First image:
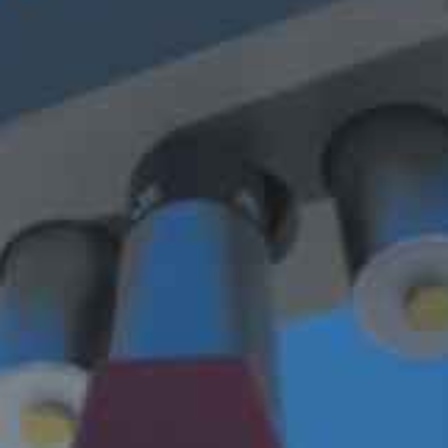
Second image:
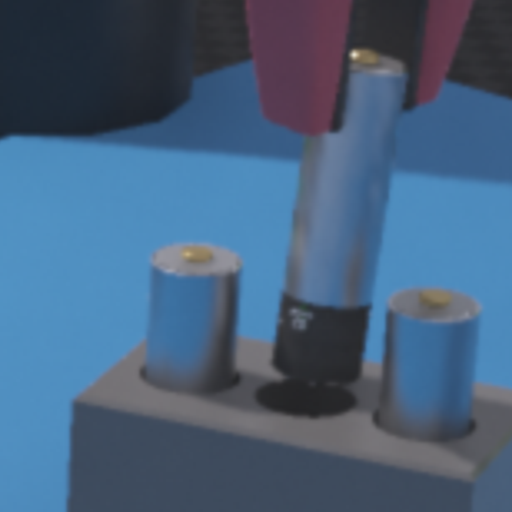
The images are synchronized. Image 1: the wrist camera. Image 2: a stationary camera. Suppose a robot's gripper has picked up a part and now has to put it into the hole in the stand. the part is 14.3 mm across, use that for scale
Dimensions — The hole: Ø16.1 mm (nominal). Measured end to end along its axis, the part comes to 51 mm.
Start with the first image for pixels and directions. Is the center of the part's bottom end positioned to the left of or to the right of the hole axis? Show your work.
Tip at (196, 191), hole at (227, 222)
Gap along the axis ≈ 2.0 mm
Pushed straight in, it lands at (196, 179)
Its miss has a component of 30.3 px to the left
Scale that way ≈ 9.21 px/mm
Offset = 30.3 / 9.21 = 3.3 mm
Final answer: left
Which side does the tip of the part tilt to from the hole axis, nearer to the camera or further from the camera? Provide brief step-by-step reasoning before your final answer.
Tip at (196, 191)
20 mm back along its center line: (195, 314)
If it were straight, that would be at (196, 334)
The difference has a component of 19.2 px nearer to the camera
At about 8.53 px/mm, that's 19.2 / 8.53 = 2.3 mm
Its back end leans asin(2.3 / 20) = 7° that way, so its tip points further from the camera
Final answer: further
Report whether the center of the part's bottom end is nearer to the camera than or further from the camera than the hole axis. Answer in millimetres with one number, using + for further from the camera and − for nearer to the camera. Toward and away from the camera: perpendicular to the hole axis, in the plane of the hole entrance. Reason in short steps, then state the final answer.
The first image: tip at (196, 191), hole at (227, 222)
The second image: tip at (315, 371), hole at (305, 398)
Let g be the gap along the axis, d the offset away from the first image's camera, and s the offset to the right in the first image
s ≈ -3.3 mm
In the first image it looks -3.2 mm out along the axis: 0.64 g + 0.77 d + 0.01 s = -3.2
In the second image it looks 4.3 mm out along the axis: 0.93 g - 0.28 d - 0.25 s = 4.3
Solving: g = 2.0 mm, d = -5.8 mm
Final answer: -5.8
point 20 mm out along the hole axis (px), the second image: (314, 277)
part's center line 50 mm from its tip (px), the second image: (362, 61)
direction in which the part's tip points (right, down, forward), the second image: [-0.12, 0.93, 0.34]
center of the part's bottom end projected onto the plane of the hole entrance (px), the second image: (314, 383)
